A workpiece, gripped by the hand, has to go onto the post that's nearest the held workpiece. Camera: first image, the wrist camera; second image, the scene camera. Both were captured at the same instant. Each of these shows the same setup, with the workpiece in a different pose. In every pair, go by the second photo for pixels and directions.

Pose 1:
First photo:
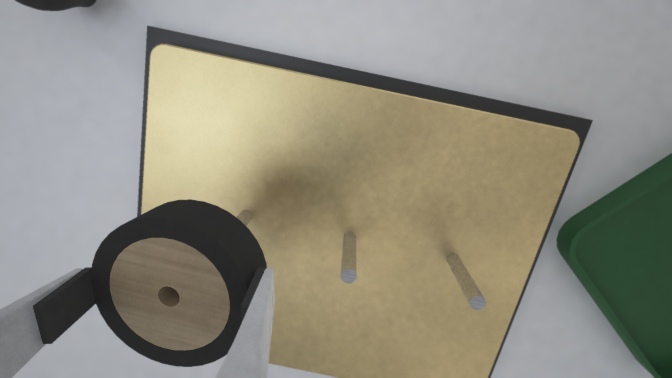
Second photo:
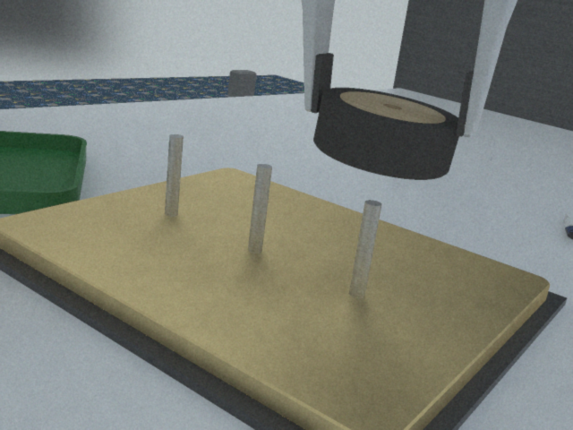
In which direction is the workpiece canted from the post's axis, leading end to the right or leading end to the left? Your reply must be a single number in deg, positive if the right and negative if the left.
-4
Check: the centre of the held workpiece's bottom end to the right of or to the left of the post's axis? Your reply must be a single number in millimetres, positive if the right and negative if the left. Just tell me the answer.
-0.6
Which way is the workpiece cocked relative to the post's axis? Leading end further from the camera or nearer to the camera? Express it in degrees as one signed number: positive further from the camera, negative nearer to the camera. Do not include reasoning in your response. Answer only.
1
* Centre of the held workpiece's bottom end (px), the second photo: (380, 155)

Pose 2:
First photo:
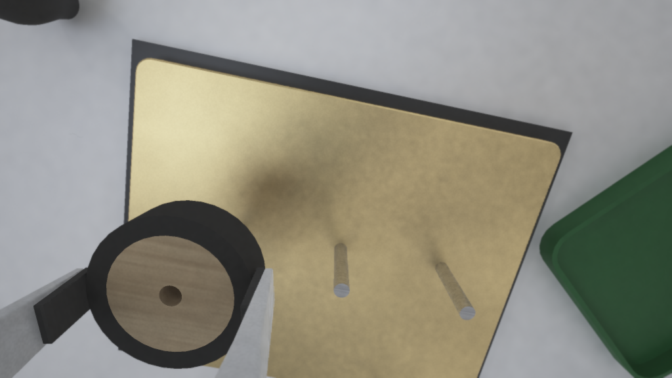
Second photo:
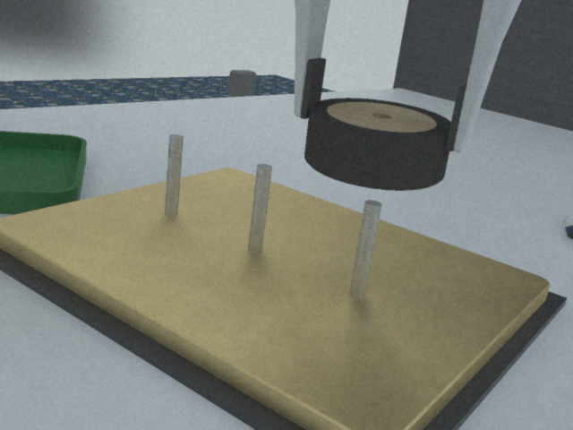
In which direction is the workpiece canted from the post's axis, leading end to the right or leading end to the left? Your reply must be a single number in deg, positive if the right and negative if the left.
1
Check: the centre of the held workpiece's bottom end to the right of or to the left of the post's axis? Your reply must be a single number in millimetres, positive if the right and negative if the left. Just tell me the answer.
-2.3
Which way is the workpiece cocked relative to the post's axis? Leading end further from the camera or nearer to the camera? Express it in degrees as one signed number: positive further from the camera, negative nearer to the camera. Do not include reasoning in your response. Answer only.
3
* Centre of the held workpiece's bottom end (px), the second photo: (373, 165)
